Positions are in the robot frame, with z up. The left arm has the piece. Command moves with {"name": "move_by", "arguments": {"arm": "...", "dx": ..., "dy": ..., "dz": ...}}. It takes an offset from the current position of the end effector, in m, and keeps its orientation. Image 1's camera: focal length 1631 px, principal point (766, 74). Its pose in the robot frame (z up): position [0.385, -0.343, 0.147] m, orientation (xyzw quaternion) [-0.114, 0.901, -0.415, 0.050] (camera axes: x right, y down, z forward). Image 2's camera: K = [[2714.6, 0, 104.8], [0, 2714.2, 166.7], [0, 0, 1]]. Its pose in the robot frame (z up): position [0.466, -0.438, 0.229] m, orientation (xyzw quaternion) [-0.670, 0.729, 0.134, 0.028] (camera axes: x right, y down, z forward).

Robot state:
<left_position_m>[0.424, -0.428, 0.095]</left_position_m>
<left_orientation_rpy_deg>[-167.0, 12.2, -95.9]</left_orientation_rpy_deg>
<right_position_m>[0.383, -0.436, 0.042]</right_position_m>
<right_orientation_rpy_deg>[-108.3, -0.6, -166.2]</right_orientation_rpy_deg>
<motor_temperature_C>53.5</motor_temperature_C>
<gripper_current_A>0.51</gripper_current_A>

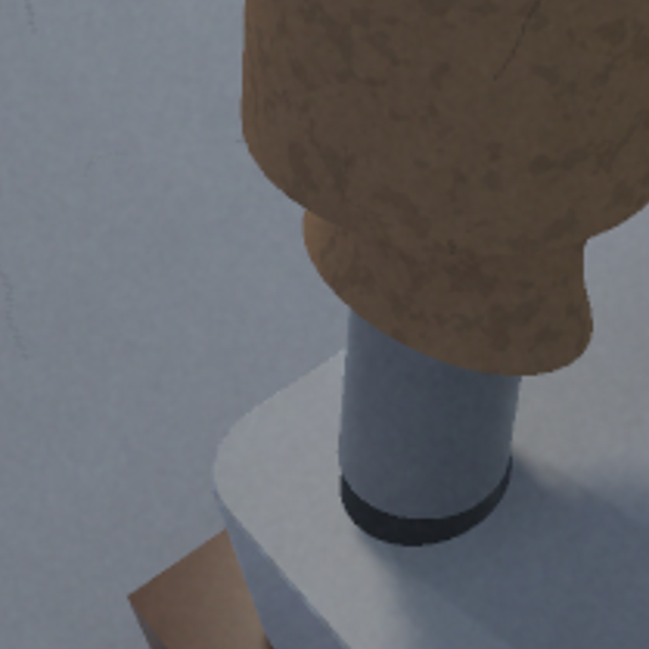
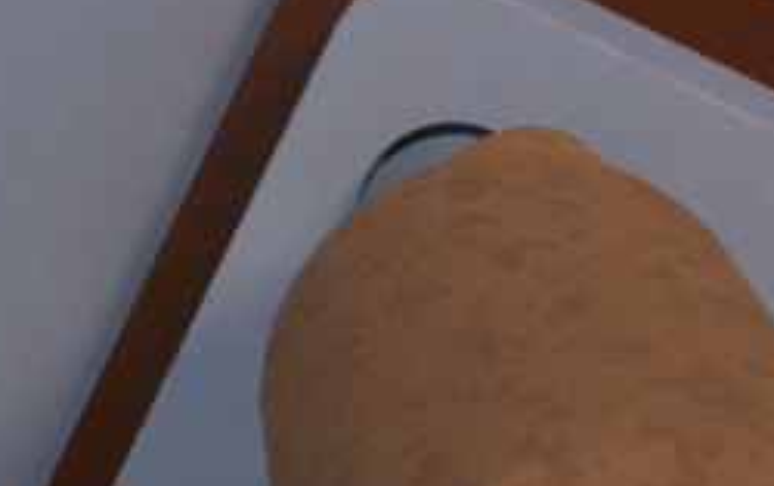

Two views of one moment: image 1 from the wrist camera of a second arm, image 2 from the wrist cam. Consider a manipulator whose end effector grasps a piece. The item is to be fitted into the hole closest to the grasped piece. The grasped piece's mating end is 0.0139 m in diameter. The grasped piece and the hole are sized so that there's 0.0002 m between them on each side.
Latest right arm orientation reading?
[-108.3, -0.6, -166.2]
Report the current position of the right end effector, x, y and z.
[0.383, -0.436, 0.042]
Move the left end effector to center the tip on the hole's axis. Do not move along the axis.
{"name": "move_by", "arguments": {"arm": "left", "dx": 0.000, "dy": 0.000, "dz": 0.000}}
